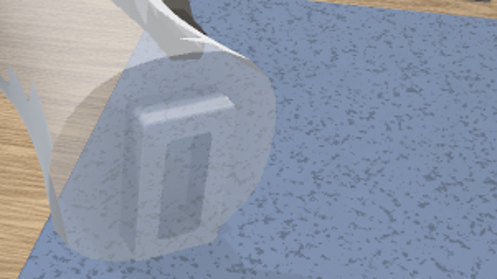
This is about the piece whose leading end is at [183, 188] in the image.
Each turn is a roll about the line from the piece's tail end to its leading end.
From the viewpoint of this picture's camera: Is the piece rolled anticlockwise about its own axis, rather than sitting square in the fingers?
Yes
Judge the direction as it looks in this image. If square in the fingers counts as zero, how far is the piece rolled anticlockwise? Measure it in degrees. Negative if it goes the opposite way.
7
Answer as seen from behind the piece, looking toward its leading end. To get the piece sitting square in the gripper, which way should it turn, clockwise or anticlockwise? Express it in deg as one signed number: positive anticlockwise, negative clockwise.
7
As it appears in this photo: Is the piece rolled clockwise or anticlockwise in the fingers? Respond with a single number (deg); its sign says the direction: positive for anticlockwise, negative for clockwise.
7
